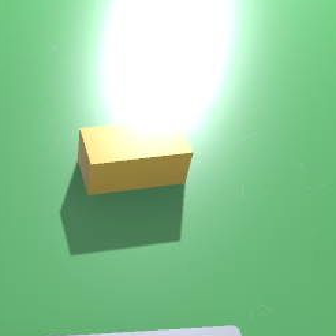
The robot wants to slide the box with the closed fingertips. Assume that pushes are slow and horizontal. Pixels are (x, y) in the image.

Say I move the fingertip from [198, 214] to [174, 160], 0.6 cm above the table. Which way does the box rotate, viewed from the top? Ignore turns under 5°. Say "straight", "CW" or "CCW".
CCW
